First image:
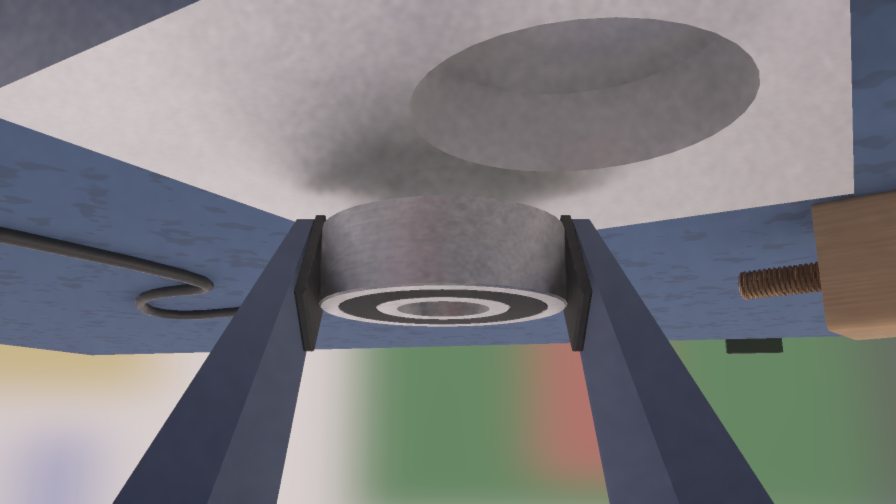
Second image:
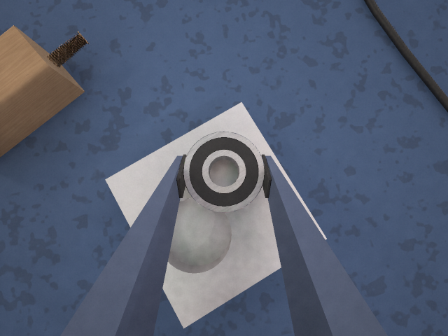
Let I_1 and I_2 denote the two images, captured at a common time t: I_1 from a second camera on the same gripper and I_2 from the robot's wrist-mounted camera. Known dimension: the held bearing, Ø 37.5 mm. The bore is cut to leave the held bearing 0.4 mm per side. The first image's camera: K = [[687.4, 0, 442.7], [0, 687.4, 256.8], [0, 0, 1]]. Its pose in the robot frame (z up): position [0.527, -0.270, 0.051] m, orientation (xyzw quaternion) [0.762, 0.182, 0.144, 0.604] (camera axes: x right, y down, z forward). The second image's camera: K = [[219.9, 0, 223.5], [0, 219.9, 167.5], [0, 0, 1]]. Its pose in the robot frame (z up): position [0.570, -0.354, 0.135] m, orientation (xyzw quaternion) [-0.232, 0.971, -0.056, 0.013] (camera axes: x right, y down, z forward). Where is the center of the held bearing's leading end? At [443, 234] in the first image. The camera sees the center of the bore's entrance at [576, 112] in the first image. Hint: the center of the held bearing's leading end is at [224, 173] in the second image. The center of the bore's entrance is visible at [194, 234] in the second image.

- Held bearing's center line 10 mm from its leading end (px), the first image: [443, 297]
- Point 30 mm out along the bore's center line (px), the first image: [589, 378]
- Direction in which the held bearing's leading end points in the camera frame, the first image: [0.00, -0.97, 0.24]
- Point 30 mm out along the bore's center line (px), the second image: [184, 249]
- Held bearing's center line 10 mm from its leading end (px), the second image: [223, 171]
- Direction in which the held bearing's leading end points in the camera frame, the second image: [0.00, 0.10, 0.99]
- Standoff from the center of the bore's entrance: 5.8 mm
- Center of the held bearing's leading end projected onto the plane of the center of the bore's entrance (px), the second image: [224, 174]
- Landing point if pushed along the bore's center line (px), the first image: [443, 199]

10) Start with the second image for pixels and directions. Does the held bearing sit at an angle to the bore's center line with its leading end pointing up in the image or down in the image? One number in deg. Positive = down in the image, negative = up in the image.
-1

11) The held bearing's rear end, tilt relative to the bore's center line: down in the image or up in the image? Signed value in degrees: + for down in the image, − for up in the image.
1

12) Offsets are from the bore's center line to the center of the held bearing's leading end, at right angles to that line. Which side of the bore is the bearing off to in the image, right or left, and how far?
Right, 15.2 mm

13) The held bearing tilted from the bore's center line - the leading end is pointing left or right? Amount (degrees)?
0 degrees

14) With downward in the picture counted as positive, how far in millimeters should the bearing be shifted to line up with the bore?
+31.6 mm

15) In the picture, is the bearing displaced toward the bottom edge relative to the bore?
No
